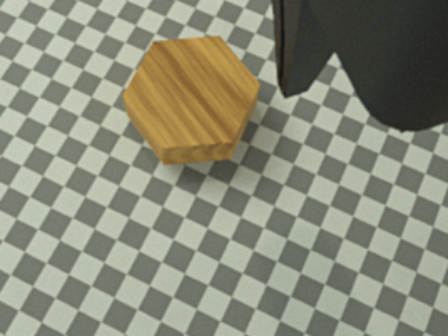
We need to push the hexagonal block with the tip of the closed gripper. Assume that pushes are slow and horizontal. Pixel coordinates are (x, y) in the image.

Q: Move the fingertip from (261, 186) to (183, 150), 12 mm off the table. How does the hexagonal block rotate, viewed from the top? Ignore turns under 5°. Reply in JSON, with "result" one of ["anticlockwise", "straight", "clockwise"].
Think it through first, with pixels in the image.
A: In the image, it goes mostly left.
The center of mass is at (191, 99).
The push's line passes below the center of mass.
Pushing left, below the center of mass, turns it clockwise.
Answer: {"result": "clockwise"}
